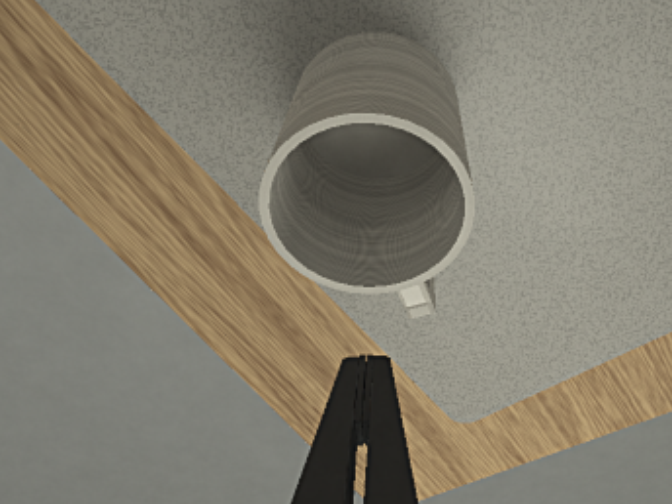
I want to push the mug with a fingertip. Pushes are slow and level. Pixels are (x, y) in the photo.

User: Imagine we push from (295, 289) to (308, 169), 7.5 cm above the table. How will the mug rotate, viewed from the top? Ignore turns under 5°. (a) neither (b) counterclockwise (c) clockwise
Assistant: c
